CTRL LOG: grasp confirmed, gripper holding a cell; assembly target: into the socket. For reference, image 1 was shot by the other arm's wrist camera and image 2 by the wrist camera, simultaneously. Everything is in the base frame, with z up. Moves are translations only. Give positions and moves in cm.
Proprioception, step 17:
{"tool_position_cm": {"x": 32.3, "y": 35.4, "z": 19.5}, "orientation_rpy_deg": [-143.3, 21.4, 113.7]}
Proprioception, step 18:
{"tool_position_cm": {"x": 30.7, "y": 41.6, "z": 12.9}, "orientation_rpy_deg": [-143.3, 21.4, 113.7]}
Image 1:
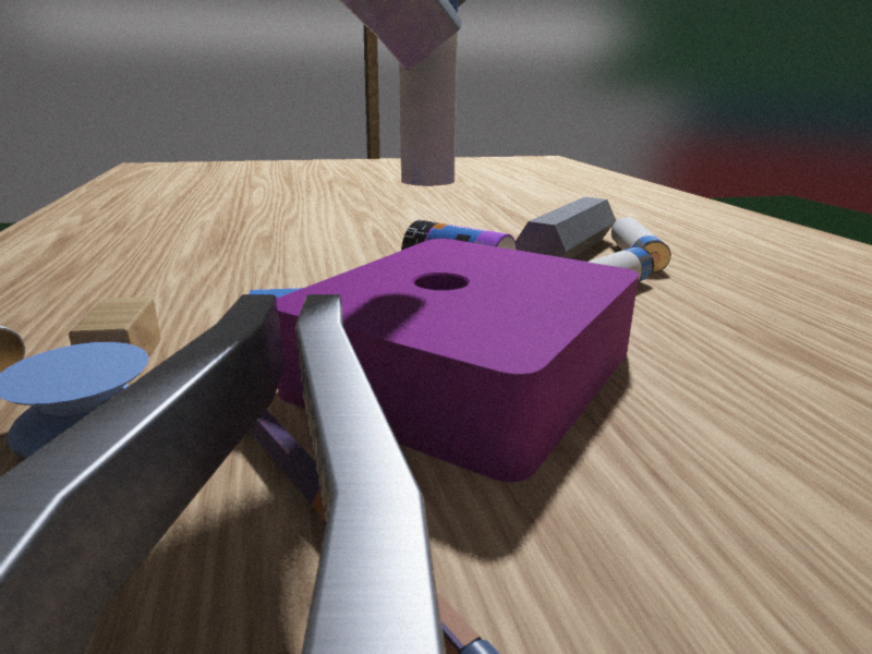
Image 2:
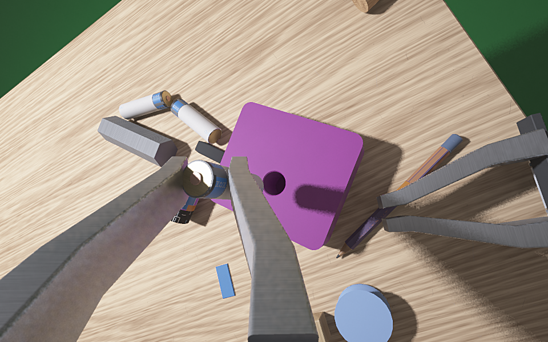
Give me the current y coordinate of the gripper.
41.6 cm
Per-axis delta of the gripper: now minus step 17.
{"x": -1.6, "y": 6.2, "z": -6.6}
